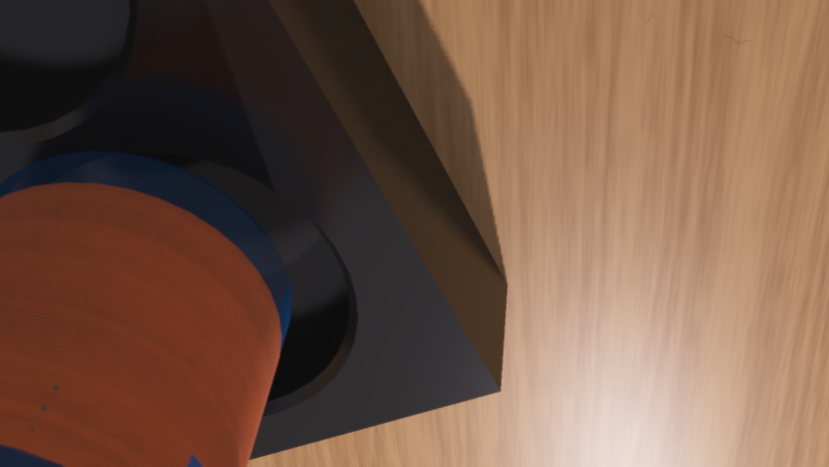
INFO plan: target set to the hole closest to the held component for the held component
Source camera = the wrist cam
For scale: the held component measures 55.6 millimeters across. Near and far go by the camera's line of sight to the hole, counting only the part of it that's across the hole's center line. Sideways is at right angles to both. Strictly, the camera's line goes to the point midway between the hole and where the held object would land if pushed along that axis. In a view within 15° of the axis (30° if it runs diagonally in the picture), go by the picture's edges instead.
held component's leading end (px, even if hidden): (137, 279)
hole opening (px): (183, 299)
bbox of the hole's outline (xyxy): [15, 158, 346, 414]
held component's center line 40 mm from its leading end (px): (44, 454)
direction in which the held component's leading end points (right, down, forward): [0.01, -0.54, 0.84]
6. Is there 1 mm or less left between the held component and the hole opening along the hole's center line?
no
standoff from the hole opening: 7 mm
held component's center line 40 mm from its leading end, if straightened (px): (33, 456)
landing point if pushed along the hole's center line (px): (151, 256)
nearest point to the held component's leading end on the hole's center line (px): (171, 322)
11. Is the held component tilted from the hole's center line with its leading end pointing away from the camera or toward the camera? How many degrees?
away, 2 deg
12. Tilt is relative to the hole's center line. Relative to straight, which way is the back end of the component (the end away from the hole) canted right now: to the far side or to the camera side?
Camera side
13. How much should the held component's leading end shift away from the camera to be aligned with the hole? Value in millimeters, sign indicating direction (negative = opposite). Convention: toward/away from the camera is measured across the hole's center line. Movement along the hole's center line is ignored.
7
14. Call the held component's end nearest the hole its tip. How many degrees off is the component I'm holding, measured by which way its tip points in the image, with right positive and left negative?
-2°
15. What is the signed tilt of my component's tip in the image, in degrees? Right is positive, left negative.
-2°
